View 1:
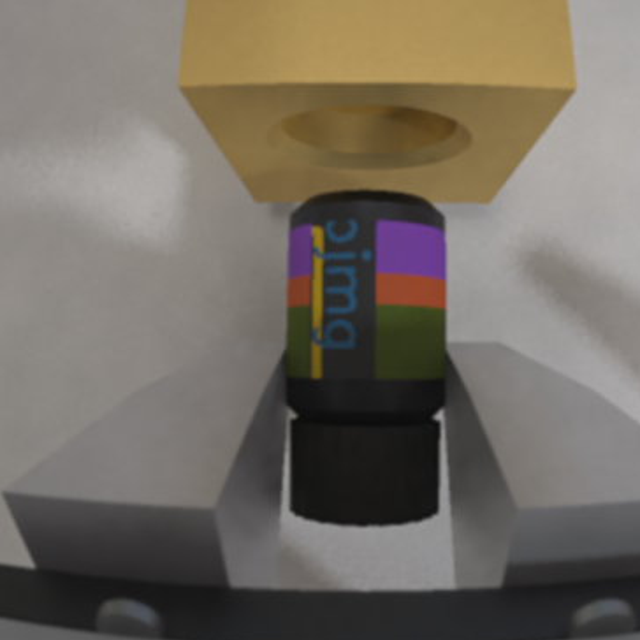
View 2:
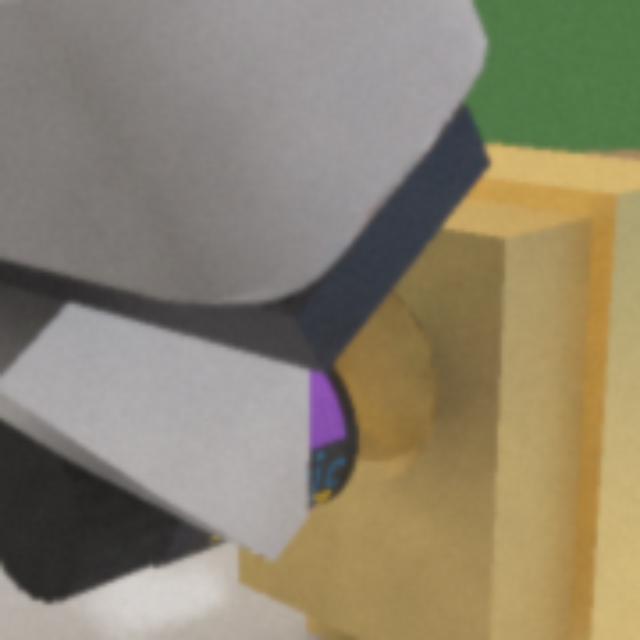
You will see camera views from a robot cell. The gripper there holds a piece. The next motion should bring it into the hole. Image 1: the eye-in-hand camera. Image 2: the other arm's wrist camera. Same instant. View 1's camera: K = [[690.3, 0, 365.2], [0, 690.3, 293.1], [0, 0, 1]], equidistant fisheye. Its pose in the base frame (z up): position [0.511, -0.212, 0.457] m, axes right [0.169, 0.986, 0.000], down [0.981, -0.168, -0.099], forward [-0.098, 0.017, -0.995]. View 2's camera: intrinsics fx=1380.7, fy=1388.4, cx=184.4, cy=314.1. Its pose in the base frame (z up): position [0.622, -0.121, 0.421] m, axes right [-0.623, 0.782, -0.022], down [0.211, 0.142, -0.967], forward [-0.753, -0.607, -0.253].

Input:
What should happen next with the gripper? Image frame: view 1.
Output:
Shift the piece 3.5 mm closer to the camera. Then slide it straight in.
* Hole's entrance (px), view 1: (369, 141)
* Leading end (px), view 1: (367, 204)
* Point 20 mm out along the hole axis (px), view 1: (368, 293)
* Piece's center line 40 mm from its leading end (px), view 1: (364, 504)
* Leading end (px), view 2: (305, 415)
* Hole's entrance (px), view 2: (349, 374)
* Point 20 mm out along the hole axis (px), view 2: (231, 411)
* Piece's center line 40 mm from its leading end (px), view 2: (31, 507)
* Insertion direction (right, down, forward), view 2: [0.75, -0.18, 0.64]
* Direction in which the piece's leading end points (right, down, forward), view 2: [0.75, -0.19, 0.63]
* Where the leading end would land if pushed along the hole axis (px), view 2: (348, 401)
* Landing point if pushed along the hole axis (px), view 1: (367, 149)
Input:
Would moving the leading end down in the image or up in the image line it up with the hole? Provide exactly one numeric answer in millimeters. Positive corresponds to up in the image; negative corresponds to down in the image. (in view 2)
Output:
3.1
